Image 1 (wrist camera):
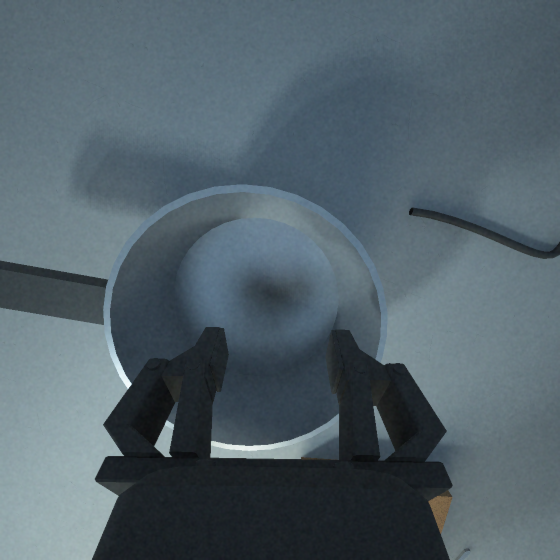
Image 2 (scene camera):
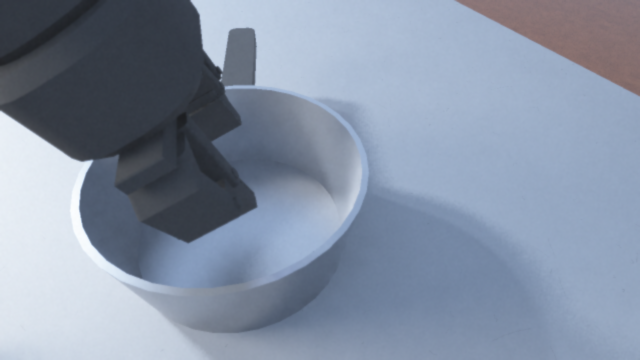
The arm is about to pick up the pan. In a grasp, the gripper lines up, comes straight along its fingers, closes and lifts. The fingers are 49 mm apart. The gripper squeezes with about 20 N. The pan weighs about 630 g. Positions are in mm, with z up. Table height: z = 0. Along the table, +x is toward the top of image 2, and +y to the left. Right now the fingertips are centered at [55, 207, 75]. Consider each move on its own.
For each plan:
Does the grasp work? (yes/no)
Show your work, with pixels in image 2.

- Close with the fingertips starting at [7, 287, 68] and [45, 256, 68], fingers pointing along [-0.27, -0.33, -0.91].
Open fingertips: [22, 258] and [128, 189]
Their height above the table: 68 mm
Way in: clear.
Between the pads: nothing. They close 5 mm short of it.
Answer: no

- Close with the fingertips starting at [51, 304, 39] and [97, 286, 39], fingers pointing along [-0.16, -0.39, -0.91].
Open fingertips: [63, 217] and [126, 160]
Their height above the table: 39 mm
Way in: a finger hits the pan at [119, 127].
Answer: no
